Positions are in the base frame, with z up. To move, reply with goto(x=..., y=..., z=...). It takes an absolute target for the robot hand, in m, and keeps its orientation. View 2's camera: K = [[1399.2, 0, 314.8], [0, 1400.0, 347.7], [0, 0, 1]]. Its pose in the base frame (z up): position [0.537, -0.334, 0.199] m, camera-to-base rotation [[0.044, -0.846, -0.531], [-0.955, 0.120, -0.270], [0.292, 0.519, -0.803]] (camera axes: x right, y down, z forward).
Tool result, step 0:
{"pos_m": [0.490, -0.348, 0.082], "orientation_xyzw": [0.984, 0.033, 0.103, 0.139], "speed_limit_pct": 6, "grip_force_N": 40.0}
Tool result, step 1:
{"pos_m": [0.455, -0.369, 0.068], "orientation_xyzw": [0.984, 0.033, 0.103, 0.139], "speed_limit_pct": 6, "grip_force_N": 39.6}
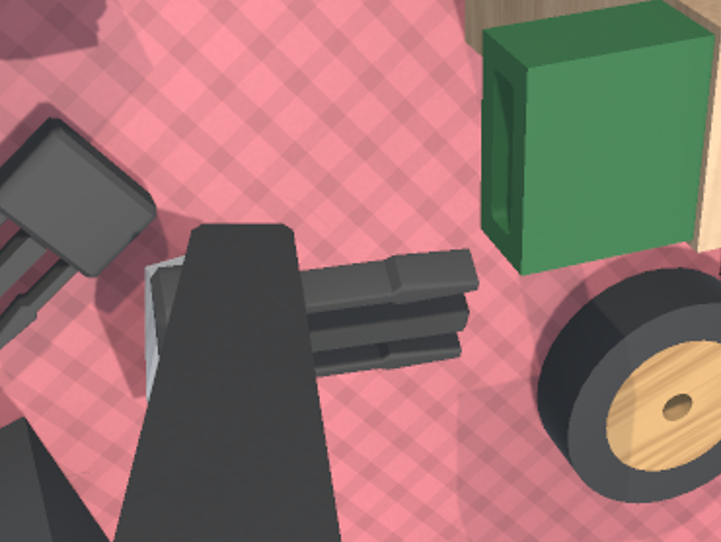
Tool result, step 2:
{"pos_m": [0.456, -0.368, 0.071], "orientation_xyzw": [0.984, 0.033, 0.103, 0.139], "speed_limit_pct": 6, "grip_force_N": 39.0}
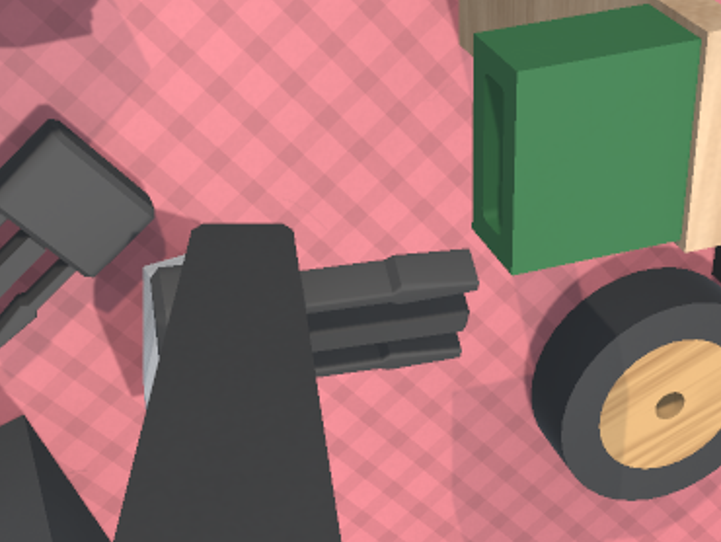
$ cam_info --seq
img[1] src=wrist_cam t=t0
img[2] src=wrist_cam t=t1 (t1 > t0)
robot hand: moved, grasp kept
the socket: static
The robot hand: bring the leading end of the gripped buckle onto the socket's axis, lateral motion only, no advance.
goto(x=0.468, y=-0.367, z=0.060)

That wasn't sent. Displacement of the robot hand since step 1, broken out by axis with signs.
[0.001, 0.001, 0.003]

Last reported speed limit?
6%

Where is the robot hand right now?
[0.456, -0.368, 0.071]
